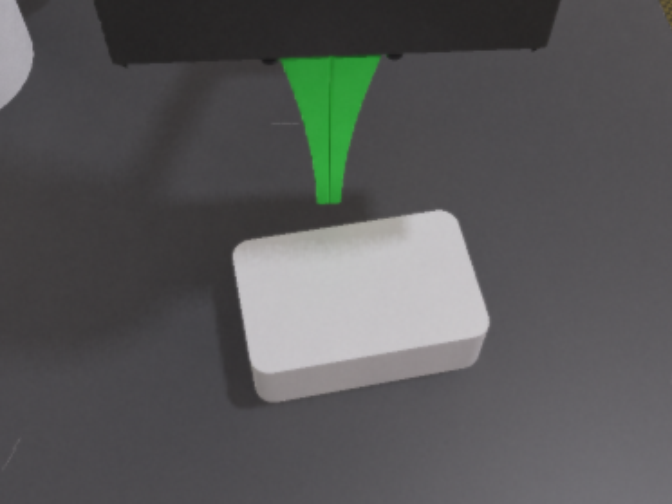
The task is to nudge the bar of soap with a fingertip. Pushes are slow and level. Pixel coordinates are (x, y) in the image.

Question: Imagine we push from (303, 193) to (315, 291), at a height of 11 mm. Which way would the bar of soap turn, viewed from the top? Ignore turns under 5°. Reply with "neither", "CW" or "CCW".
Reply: CCW
